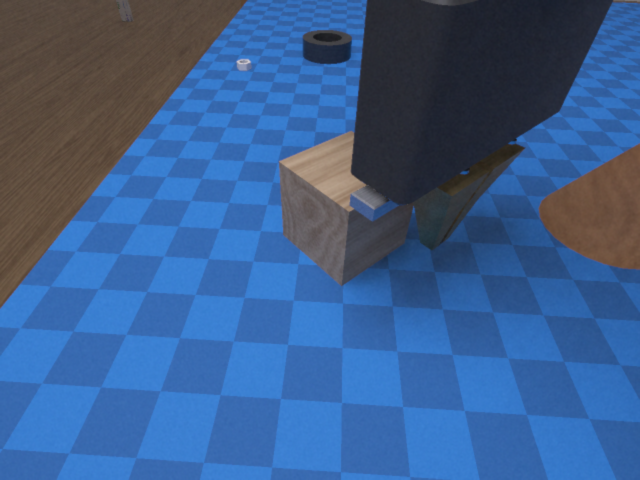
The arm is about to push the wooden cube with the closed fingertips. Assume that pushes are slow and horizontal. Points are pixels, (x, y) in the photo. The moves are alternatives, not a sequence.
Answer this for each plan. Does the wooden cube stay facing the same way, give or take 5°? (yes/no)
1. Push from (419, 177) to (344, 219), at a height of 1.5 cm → yes
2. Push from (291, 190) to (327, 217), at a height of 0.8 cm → yes
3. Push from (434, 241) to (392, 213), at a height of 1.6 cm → no
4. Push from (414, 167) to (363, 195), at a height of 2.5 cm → yes
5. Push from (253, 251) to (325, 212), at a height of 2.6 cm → yes
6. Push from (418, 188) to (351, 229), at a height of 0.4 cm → yes
